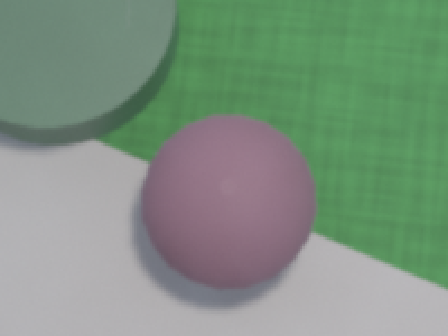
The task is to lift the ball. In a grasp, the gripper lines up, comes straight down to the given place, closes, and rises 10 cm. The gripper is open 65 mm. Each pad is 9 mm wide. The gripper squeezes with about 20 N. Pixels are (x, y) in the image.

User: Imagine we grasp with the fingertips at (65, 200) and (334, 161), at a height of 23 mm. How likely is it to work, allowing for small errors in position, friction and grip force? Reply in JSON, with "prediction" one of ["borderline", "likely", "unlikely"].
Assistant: {"prediction": "likely"}
